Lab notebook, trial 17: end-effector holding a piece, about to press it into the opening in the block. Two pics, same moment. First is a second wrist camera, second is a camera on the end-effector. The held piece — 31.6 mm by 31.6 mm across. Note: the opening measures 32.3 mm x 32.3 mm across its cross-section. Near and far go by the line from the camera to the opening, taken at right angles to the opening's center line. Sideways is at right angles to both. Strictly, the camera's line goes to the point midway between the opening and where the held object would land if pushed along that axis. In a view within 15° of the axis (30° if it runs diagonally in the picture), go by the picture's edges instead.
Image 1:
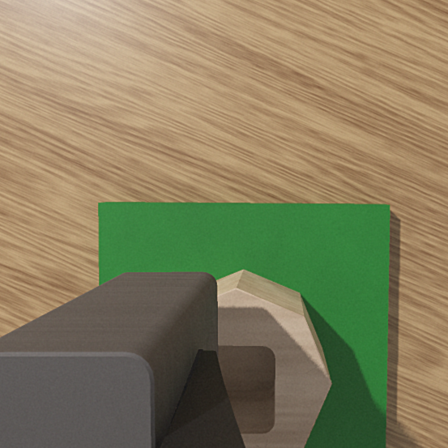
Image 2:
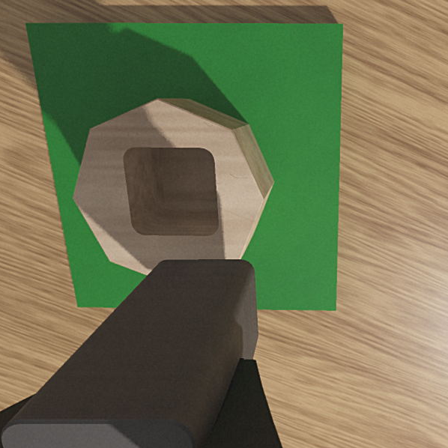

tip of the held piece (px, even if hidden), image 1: [166, 323]
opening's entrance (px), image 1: [230, 389]
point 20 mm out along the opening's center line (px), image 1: [223, 419]
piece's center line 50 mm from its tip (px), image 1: [96, 403]
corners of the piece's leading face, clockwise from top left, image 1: [115, 273], [216, 273], [217, 372], [117, 372]
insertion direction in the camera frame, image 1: [0.00, -0.04, 1.00]
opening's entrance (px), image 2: [172, 192]
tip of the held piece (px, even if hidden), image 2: [208, 303]
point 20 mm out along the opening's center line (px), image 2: [149, 207]
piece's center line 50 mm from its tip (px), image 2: [146, 423]
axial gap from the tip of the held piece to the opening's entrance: 0.023 m
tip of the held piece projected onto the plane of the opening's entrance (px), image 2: [224, 274]
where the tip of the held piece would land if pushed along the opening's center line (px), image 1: [183, 302]
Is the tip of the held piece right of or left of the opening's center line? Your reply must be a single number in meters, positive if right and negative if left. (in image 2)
0.017
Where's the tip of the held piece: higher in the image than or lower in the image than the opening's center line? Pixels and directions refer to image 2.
lower
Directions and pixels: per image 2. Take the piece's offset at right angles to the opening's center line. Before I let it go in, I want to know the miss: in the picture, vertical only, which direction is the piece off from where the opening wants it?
Down
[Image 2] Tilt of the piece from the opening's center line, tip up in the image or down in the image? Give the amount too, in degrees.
up, 1°
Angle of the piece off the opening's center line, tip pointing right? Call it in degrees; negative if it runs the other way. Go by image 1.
1
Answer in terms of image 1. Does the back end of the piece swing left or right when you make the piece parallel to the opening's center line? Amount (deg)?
right, 1°
